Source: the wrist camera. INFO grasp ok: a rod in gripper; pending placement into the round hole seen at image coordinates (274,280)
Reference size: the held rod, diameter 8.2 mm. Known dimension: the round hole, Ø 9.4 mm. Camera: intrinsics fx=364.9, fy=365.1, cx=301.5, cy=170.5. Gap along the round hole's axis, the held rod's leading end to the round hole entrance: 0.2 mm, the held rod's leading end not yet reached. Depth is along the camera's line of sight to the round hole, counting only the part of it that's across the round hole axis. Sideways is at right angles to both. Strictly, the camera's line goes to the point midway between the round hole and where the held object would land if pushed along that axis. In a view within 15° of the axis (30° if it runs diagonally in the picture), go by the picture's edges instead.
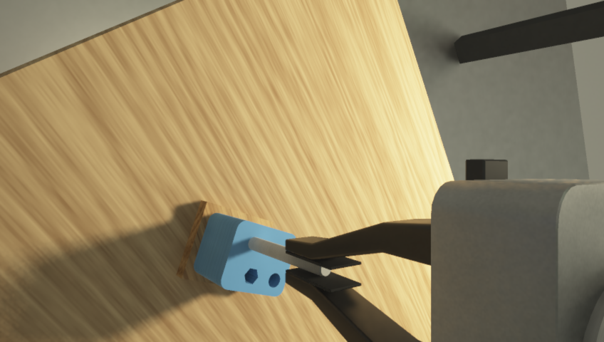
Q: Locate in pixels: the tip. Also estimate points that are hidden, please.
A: [253, 243]
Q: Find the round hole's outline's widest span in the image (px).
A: 15 px
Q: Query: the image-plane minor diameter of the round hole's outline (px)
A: 11 px
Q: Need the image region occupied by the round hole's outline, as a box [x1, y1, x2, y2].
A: [268, 273, 280, 287]
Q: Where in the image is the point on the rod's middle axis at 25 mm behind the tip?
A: [277, 251]
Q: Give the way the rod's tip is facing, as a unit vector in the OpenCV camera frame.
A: [-0.65, -0.04, 0.76]
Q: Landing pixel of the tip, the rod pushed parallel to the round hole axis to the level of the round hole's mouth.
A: [253, 243]
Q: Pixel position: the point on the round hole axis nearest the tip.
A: [274, 280]
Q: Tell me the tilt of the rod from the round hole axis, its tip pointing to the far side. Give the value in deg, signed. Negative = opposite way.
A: 0
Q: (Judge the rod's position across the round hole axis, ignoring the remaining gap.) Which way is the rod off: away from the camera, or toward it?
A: toward
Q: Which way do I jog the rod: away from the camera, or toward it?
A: away
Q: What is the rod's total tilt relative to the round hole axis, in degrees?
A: 0°
